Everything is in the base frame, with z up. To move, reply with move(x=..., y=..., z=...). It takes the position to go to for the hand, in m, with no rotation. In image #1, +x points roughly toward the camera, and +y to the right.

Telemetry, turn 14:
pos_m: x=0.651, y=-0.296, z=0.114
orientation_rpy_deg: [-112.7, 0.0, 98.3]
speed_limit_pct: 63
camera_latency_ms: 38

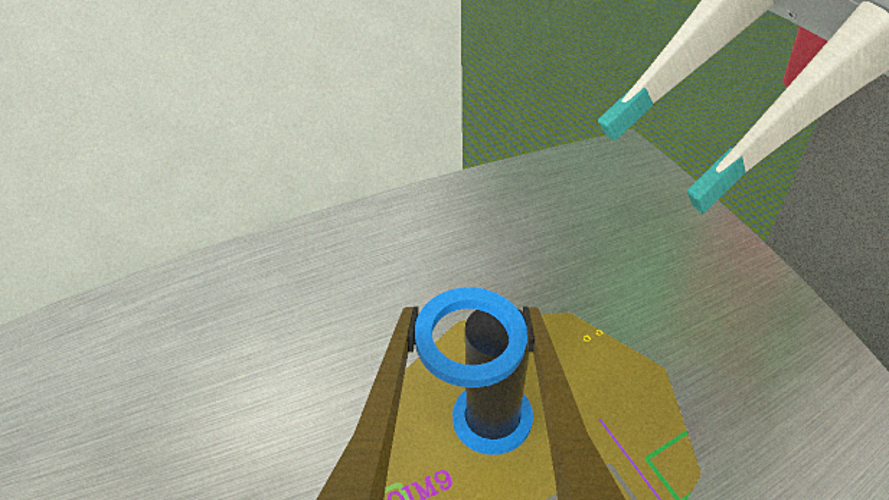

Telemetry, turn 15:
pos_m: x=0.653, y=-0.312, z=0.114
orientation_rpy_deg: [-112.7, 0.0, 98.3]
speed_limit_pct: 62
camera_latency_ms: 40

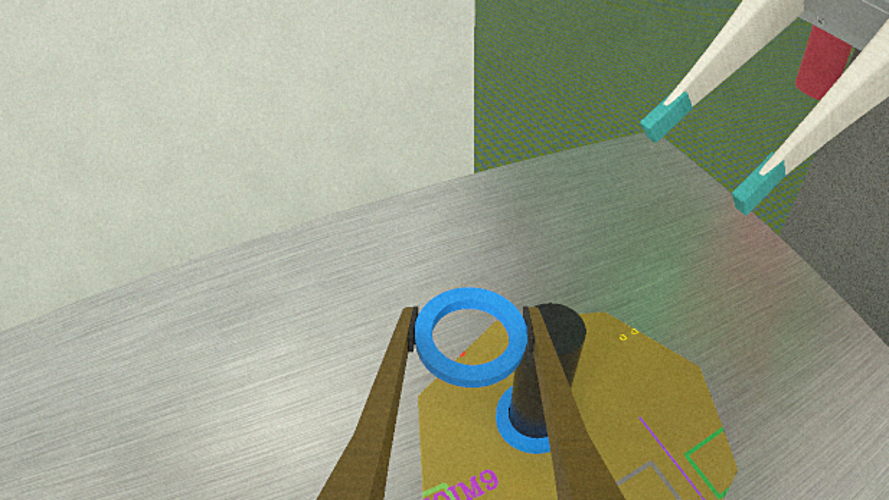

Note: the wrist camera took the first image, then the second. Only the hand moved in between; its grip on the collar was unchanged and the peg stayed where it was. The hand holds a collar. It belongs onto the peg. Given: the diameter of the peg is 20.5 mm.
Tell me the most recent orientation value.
[-112.7, 0.0, 98.3]
